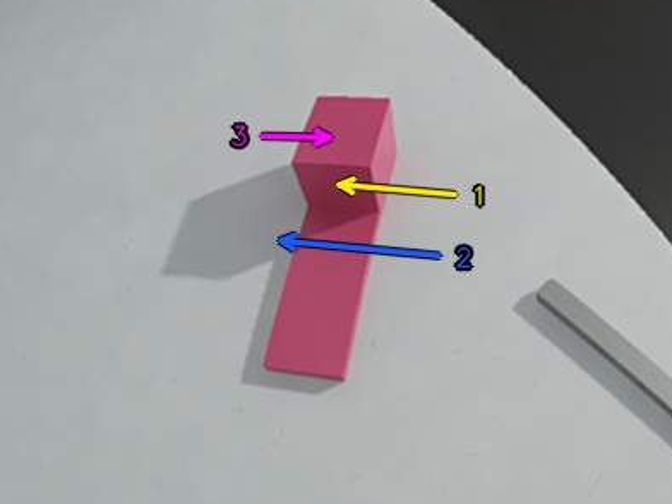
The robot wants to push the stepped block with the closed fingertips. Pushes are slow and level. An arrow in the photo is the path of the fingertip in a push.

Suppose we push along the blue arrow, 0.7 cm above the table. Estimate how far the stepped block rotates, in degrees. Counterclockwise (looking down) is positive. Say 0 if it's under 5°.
-48
